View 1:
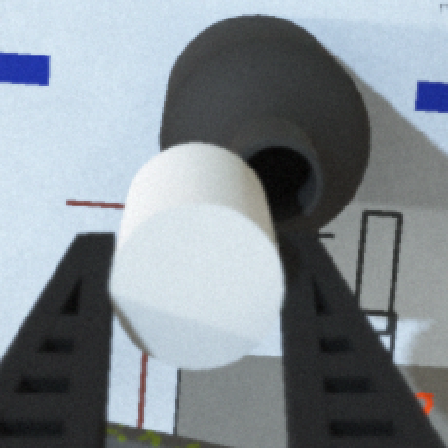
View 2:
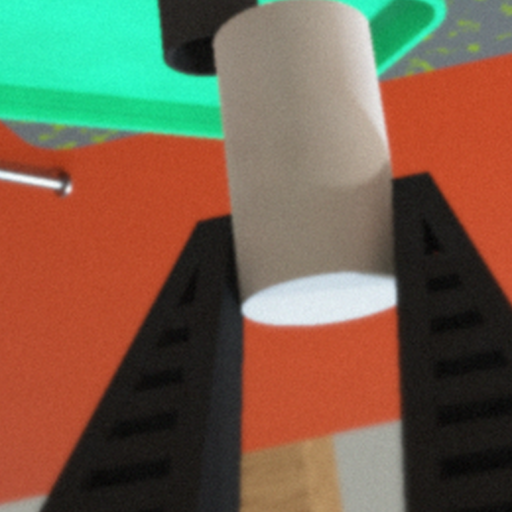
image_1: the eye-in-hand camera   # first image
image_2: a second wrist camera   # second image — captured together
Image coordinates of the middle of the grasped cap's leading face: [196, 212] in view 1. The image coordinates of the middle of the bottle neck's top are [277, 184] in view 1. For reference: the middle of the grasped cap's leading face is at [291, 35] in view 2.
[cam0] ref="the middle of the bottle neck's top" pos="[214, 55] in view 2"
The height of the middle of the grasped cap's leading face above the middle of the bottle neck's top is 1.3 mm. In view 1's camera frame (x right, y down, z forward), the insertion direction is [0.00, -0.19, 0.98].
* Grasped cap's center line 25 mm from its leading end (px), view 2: [323, 274]
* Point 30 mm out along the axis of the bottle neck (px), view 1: [297, 256]
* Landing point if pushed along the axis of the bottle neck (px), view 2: [289, 23]
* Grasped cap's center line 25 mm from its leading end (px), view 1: [197, 279]
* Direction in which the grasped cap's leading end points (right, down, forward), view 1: [0.00, -0.20, 0.98]
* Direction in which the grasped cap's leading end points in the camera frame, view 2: [-0.13, -0.90, 0.41]
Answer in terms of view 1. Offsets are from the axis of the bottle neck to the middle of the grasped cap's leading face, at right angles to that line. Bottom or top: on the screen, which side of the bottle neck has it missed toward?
bottom
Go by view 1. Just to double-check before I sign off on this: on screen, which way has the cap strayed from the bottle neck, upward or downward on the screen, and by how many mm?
Downward, 3 mm
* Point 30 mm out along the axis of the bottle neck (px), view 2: [246, 338]
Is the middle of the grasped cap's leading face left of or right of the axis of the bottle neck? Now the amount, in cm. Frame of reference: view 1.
Left, 0.9 cm
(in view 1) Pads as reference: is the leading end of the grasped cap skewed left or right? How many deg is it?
0 degrees
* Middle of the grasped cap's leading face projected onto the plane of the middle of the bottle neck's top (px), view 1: [196, 209]
